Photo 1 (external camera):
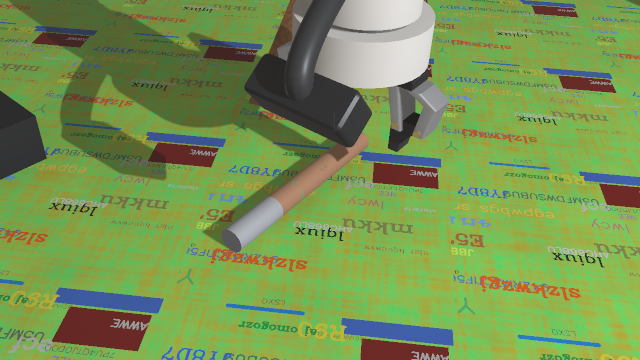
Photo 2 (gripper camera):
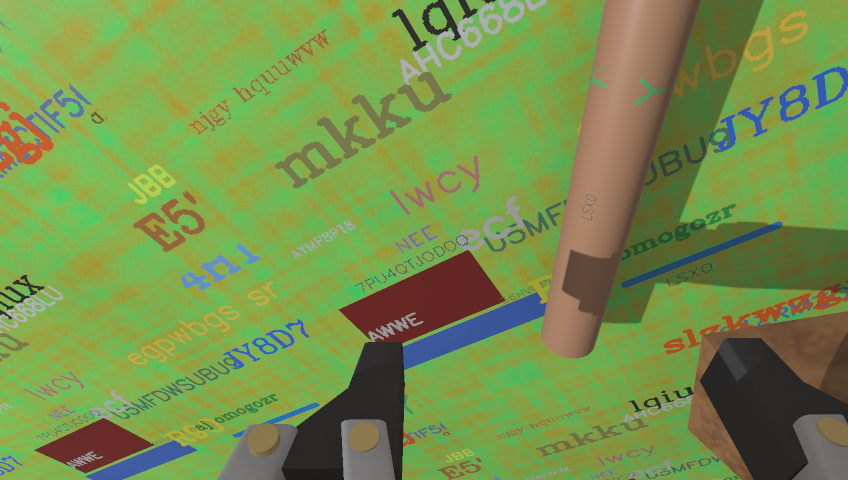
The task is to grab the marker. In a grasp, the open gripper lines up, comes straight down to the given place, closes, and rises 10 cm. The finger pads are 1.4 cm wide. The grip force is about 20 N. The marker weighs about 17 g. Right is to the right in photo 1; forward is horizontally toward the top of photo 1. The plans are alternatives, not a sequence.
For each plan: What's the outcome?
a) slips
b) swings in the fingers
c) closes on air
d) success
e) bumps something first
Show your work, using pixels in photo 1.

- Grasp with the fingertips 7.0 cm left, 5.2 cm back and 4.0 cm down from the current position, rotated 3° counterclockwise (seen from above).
Open fingertips: [206, 203] and [280, 241]
Their height above the table: 0.5 cm
Way in: clear.
The fingers overlap it by 1.1 cm from their tips.
Width at the pads: 1.6 cm
Once gripped, the pads press on it head-on.
Weight: about 17 g
Center of mass: [301, 185], 5.0 cm horizontally from the middle of where it's gripped
The pads can hold that.
Answer: d

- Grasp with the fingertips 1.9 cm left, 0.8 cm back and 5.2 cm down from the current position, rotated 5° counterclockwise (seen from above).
Open fingertips: [286, 179] and [360, 210]
Their height above the table: -0.6 cm
Way in: a finger hits the table at [356, 208].
Answer: e
